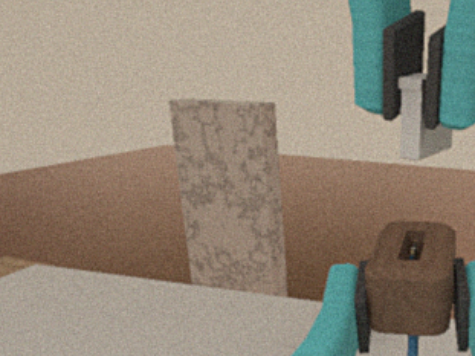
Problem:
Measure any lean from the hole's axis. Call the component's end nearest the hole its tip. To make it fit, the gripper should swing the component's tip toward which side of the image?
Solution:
Right
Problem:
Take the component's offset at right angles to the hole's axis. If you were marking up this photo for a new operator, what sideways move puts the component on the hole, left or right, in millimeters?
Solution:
Left, 3.4 mm
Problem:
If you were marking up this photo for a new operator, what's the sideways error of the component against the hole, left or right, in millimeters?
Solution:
Right, 3.4 mm
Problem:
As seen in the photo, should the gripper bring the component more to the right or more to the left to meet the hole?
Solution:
It should bring it more to the left.
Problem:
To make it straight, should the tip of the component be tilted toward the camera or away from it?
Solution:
The tip should be tilted 5° away from the camera.
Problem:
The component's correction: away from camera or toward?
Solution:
Toward the camera.
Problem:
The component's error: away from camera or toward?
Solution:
Away from the camera.
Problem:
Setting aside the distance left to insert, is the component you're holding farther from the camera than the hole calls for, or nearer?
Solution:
Farther
